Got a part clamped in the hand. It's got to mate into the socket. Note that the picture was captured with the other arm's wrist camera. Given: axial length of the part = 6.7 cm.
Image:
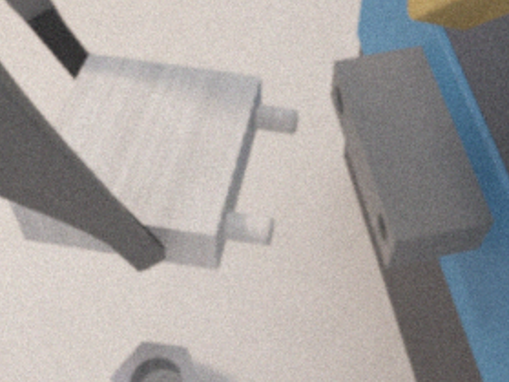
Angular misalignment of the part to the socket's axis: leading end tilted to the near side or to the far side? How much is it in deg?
13° to the near side

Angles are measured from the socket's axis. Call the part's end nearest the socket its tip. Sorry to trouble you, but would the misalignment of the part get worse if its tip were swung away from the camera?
No

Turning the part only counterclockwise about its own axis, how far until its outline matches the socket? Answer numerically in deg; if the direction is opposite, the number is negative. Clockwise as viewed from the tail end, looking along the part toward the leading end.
-11

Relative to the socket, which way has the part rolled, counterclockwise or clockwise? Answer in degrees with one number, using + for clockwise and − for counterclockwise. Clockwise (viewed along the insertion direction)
-11

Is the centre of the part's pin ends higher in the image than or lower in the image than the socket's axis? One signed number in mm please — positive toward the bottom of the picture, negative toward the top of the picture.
-0.6

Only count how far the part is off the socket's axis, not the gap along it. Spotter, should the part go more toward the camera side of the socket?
Yes

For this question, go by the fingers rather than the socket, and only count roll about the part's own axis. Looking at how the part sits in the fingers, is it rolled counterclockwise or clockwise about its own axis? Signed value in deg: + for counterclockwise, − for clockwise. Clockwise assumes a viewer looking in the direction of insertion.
+1
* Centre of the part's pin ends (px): (285, 173)
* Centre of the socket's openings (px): (359, 161)
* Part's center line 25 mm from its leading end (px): (199, 161)
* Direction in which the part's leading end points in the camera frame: [0.99, 0.15, -0.07]

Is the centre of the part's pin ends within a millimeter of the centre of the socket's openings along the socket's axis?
No
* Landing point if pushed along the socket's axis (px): (351, 160)
